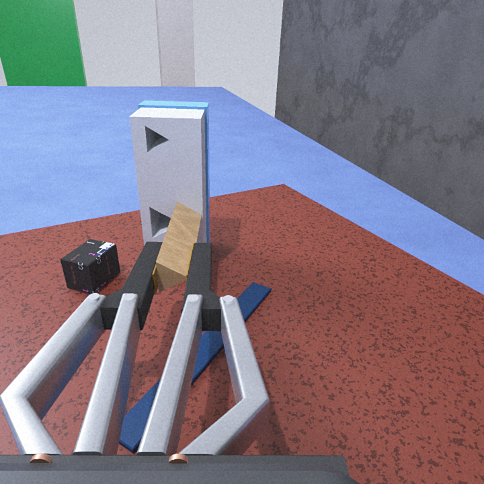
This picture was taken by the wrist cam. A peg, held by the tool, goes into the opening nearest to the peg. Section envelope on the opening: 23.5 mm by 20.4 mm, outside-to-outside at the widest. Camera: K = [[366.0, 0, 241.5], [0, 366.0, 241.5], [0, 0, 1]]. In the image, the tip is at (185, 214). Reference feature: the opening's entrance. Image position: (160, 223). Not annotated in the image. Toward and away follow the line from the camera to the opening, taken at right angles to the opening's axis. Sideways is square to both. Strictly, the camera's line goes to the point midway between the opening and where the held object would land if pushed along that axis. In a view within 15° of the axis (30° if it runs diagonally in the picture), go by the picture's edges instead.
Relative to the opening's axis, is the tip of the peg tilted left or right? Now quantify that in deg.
0°
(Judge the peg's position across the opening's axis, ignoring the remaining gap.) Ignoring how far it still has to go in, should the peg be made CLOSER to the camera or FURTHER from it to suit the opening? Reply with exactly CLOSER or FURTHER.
FURTHER
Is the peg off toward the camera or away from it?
toward
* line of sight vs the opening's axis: 29°
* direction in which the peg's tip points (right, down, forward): [-0.02, -0.49, 0.87]
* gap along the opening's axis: 0.01 cm
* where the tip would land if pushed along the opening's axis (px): (185, 214)
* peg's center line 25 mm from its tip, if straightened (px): (180, 231)
